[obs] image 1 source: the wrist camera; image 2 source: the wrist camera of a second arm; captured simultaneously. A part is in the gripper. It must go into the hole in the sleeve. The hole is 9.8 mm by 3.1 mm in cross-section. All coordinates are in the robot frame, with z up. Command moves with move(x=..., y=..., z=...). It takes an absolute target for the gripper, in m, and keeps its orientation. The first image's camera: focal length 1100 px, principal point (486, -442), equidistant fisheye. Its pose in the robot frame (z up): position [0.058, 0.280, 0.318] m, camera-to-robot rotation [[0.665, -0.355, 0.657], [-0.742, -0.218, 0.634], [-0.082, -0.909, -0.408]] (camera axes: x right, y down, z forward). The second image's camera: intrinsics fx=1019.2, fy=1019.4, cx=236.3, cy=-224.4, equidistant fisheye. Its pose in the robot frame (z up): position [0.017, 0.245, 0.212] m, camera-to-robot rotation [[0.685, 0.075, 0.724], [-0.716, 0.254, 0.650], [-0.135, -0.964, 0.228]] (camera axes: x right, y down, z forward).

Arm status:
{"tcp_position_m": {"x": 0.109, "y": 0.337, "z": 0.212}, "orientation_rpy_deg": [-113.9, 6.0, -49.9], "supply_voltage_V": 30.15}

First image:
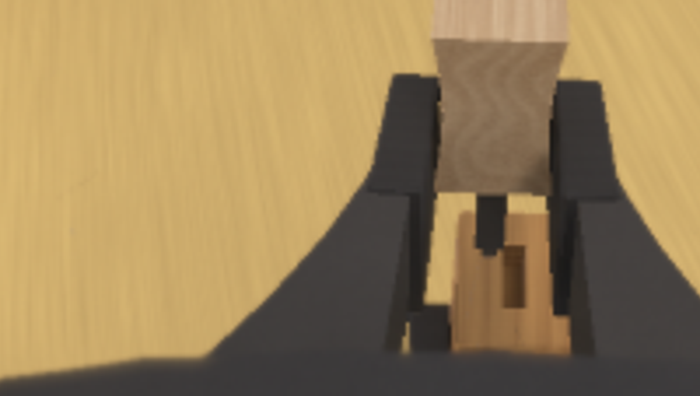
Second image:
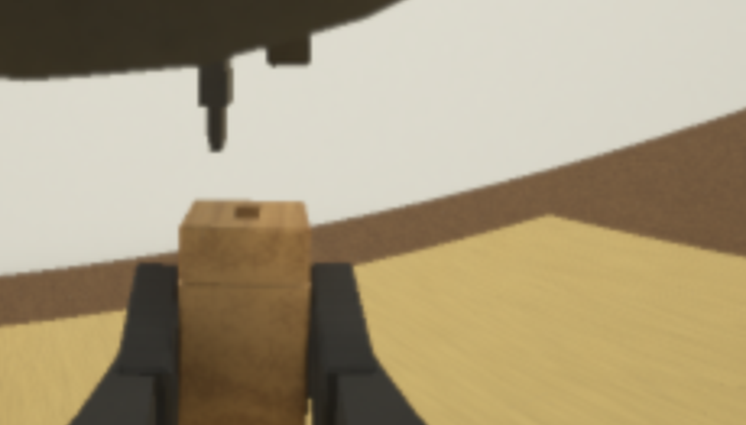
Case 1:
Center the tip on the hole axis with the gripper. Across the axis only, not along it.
move(x=0.110, y=0.333, z=0.212)
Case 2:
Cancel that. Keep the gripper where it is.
move(x=0.109, y=0.337, z=0.212)
